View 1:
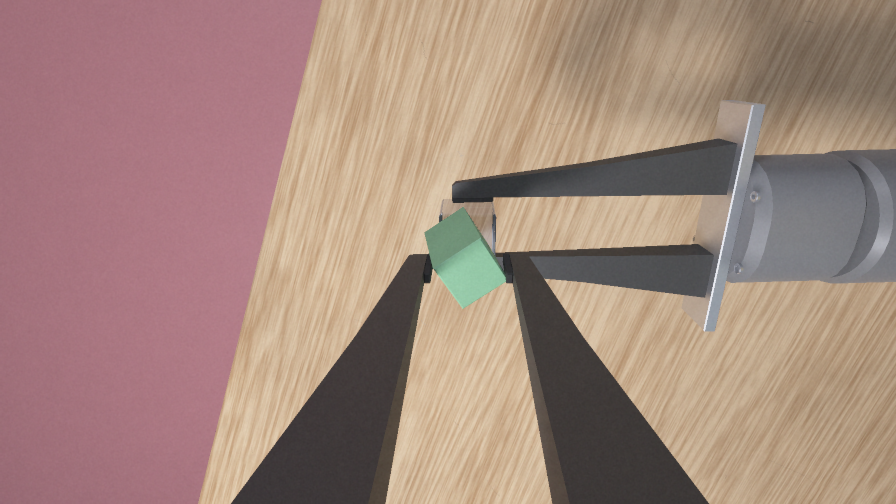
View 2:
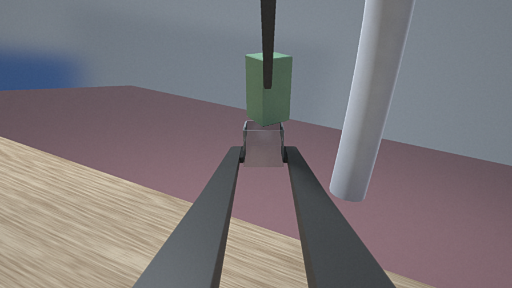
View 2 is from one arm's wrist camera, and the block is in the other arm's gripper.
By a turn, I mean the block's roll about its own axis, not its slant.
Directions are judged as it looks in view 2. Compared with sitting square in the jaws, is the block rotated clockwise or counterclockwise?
counterclockwise
